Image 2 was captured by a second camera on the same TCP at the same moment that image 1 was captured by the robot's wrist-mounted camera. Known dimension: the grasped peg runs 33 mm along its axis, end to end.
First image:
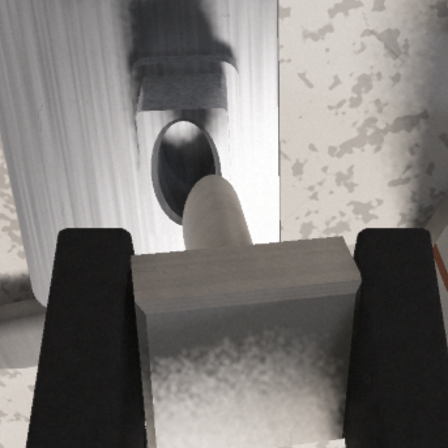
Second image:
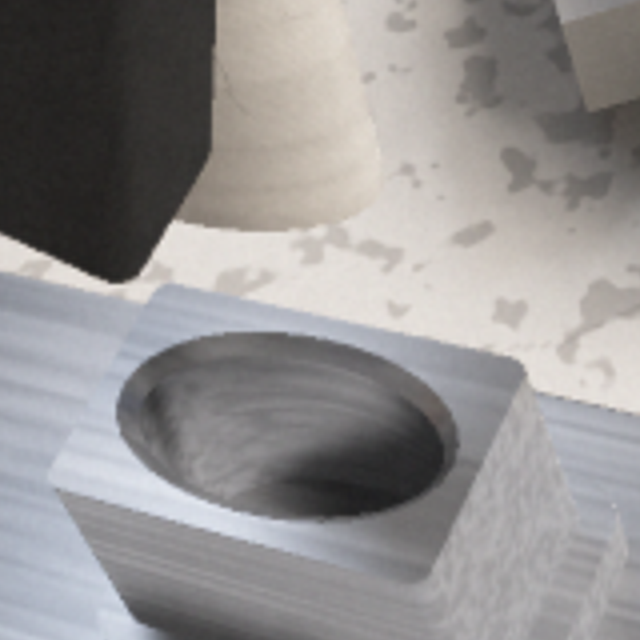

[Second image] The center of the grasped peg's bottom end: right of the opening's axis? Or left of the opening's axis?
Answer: right
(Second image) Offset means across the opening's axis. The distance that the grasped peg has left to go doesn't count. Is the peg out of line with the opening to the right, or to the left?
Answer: right
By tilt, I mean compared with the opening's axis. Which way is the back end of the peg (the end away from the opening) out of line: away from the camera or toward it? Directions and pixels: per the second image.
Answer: Away from the camera
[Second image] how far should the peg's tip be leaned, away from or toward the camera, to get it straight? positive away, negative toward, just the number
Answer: +5°
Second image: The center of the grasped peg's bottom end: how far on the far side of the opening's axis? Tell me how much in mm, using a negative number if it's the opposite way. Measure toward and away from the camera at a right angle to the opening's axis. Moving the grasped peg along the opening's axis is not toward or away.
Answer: 3
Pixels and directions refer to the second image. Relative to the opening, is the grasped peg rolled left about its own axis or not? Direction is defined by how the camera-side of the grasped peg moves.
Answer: yes
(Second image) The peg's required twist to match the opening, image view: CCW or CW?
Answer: CCW
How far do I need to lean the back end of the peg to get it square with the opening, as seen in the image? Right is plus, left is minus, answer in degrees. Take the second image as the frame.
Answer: -6°
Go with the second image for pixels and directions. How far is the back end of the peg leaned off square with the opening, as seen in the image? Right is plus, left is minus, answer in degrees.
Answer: 6°
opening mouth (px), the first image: (186, 174)
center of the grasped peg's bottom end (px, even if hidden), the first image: (212, 225)
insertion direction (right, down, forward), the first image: [-0.03, -0.56, 0.83]
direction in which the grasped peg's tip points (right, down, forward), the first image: [-0.16, -0.56, 0.81]
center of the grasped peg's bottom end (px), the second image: (225, 167)
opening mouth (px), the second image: (282, 423)
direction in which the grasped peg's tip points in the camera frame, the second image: [0.24, 0.73, 0.63]
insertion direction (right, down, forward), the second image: [0.32, 0.64, 0.70]
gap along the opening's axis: 16 mm
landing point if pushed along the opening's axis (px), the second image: (312, 359)
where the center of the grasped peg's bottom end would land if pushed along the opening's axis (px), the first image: (212, 172)
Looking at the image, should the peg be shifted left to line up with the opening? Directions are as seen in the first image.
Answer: Yes
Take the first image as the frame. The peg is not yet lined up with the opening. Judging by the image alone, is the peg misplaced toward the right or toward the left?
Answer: Toward the right
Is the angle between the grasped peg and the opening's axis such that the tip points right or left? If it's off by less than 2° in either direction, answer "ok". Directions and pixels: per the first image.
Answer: left
